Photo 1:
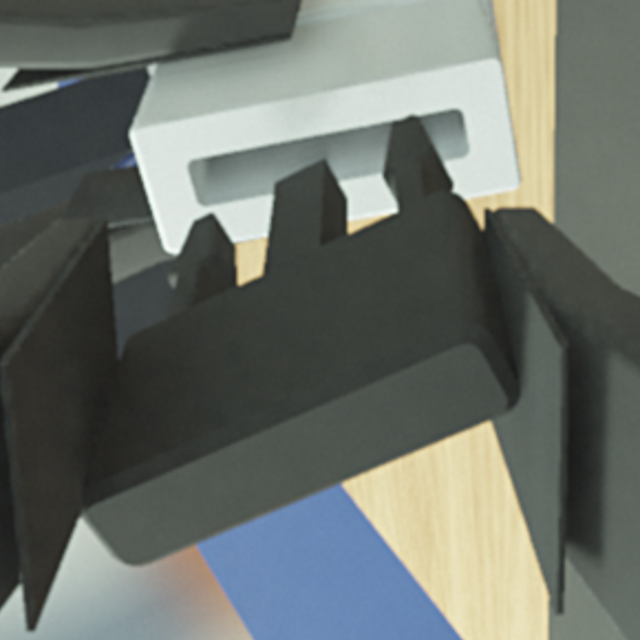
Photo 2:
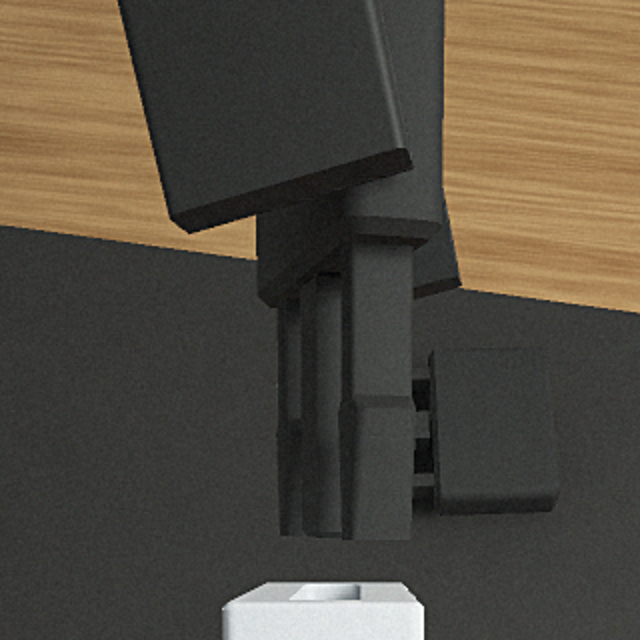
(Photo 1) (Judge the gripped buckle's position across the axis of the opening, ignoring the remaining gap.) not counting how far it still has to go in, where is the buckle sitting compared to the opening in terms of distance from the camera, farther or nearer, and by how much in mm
farther, 1.2 mm
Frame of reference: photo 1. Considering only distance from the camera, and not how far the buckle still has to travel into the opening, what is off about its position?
It is too far from the camera
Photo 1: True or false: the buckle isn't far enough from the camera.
False
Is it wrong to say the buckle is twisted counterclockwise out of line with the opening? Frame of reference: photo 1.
No
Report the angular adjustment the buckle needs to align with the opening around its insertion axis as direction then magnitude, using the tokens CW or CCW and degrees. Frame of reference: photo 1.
CW 16
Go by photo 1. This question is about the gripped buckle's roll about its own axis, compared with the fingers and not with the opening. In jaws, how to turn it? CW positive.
+27°
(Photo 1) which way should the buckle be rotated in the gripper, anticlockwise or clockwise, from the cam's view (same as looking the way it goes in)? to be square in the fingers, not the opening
clockwise
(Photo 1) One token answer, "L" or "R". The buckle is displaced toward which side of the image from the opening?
L
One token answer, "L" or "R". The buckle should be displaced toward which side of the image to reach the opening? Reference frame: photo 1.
R
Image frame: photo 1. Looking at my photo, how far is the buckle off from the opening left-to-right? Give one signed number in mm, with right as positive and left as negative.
-1.6 mm
